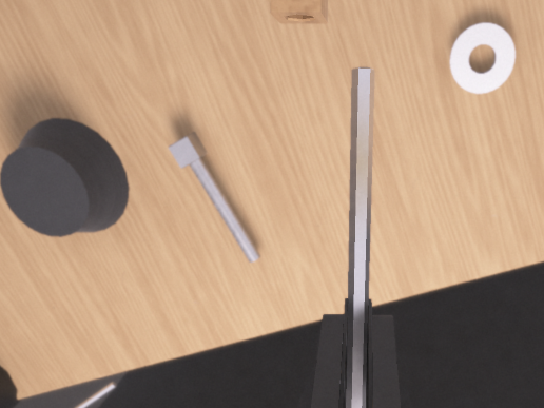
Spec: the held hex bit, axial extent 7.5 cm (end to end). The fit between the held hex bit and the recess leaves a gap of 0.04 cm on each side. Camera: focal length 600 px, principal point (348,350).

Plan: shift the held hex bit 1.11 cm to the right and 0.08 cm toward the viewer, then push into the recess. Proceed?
Not yet. That move goes the wrong way. Twist the held hex bit 19° clockwise, as seen from its tail end. Move the held hex bit 1.11 cm to the left and 0.08 cm toward the viewer. Then slide it straight in.
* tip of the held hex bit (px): (363,68)
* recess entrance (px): (299,18)
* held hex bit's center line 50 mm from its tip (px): (357,339)
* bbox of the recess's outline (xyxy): [286, 15, 313, 21]
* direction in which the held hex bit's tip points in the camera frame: [0.02, -0.96, -0.28]
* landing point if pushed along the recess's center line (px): (364,20)
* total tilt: 1°
